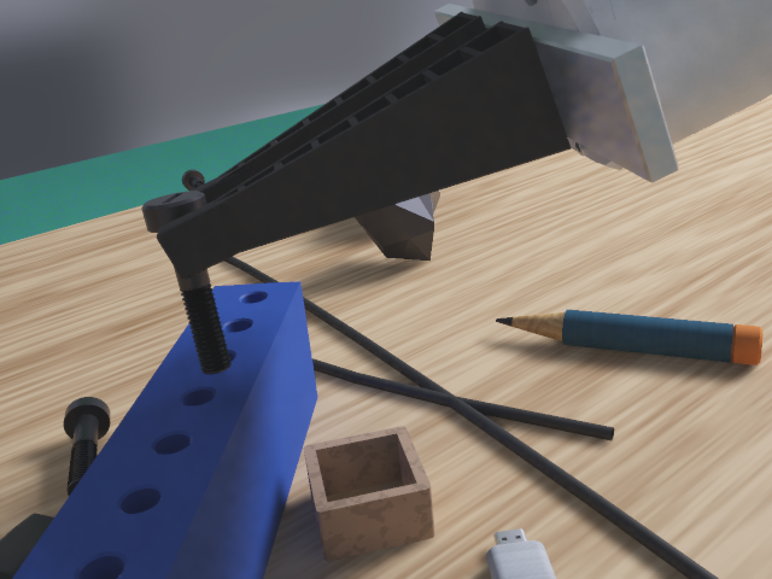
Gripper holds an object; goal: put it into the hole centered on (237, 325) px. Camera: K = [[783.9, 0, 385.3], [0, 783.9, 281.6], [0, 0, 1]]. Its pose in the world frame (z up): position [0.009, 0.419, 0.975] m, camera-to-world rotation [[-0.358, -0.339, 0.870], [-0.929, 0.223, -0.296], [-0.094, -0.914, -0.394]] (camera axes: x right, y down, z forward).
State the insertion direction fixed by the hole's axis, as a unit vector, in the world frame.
[0.00, 0.00, -1.00]
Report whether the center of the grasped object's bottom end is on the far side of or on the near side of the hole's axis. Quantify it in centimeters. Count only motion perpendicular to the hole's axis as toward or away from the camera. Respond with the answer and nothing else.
near side, 3.84 cm
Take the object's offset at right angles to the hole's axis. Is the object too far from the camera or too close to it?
Too close to the camera, by 38.4 mm.
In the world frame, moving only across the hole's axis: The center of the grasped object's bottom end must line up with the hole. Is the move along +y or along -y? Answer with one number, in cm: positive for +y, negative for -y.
-1.17
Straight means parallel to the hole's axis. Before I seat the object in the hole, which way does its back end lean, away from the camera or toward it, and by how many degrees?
Away from the camera, by 6 degrees.
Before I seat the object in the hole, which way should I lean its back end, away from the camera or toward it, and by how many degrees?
Toward the camera, by 6 degrees.
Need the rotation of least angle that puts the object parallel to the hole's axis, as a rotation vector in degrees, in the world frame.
[2, -6, 0]
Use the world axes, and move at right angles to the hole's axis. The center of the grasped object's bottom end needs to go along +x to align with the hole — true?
yes
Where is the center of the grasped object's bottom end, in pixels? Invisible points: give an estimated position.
(216, 368)
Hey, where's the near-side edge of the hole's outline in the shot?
(239, 330)
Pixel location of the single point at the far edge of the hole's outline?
(236, 319)
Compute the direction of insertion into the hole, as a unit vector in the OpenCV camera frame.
[0.09, 0.91, 0.39]
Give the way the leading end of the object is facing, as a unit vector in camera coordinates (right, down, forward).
[0.17, 0.94, 0.31]
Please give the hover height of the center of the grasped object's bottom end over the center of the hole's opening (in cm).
0.68 cm
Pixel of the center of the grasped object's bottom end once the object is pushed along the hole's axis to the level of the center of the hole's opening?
(221, 390)
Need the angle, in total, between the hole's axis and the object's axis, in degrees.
7°
